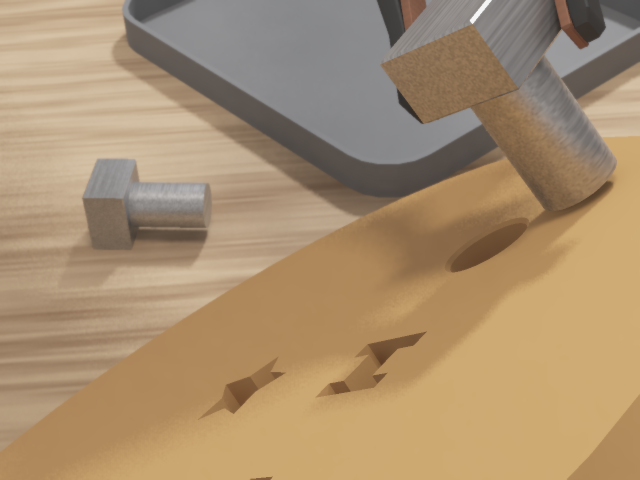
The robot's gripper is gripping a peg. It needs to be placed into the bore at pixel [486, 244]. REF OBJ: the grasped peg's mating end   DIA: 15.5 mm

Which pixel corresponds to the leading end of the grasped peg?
(578, 182)
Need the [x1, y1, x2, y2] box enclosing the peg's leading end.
[541, 154, 616, 210]
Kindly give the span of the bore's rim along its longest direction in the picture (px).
89
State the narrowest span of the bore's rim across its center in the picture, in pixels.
24
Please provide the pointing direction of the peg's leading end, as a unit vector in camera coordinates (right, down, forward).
[0.60, 0.74, 0.31]
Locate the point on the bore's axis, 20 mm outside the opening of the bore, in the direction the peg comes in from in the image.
(431, 153)
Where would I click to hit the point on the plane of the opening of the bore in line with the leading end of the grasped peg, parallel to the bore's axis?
(585, 193)
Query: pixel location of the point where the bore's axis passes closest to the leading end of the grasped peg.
(479, 233)
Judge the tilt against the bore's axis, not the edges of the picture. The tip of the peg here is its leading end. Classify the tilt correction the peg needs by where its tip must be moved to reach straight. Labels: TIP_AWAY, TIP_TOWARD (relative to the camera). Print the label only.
TIP_TOWARD
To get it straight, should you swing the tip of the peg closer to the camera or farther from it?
closer
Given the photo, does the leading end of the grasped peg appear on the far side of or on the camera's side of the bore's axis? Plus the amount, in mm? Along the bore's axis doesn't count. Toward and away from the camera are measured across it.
4.0 mm to the camera's side
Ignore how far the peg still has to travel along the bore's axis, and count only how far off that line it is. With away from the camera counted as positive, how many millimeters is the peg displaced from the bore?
-4.0 mm
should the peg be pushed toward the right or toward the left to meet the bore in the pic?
toward the left
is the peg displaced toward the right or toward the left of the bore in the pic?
toward the right
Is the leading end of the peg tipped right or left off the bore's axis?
Right
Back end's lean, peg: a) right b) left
b
